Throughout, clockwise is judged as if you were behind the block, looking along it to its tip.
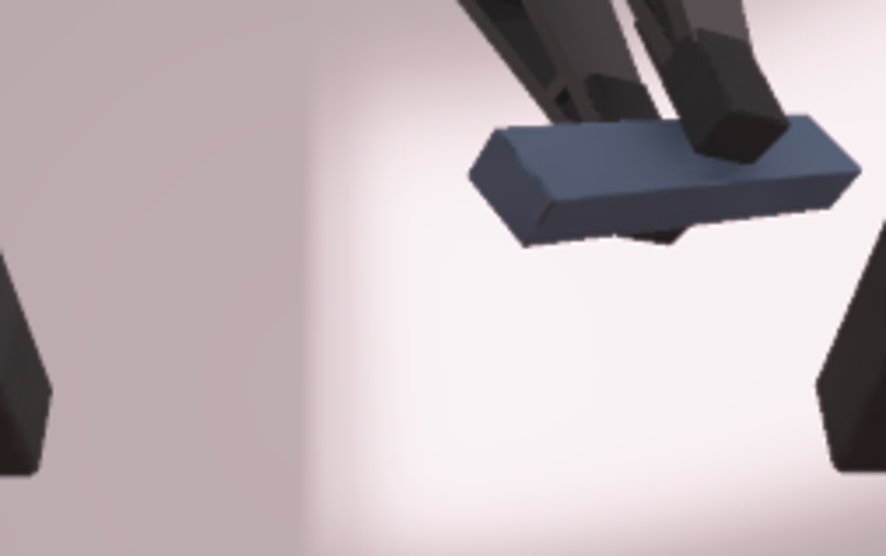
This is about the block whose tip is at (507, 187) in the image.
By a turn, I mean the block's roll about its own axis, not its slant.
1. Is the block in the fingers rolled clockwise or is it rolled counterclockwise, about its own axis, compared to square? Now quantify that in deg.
7 deg clockwise
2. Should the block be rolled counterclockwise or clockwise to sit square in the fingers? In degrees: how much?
7 deg counterclockwise
